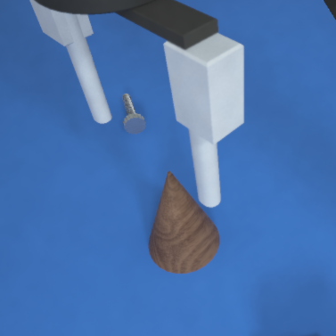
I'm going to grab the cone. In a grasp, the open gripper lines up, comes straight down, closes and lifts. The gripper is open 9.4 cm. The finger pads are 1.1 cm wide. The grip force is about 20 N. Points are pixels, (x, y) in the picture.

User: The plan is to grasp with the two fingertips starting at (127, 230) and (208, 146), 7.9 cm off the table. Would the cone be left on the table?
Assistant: No
